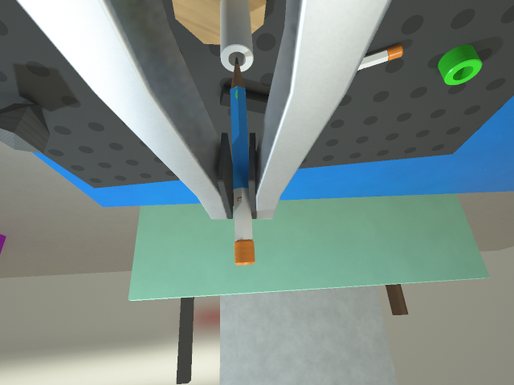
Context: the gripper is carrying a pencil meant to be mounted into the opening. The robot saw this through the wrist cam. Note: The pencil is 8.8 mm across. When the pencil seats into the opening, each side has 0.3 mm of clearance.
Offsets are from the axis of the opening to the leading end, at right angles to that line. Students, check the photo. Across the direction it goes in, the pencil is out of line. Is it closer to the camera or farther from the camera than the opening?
Closer
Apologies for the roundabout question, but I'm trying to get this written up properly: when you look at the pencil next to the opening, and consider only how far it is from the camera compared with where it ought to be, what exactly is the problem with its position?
It's too close to the camera
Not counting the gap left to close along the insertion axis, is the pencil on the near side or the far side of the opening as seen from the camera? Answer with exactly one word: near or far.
near
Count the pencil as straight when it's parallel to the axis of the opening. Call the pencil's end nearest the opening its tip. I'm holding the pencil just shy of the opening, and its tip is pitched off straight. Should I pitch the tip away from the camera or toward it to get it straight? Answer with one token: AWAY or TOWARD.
AWAY
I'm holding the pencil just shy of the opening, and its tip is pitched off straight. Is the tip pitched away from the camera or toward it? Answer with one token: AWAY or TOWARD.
TOWARD
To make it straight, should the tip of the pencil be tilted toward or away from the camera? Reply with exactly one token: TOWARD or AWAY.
AWAY
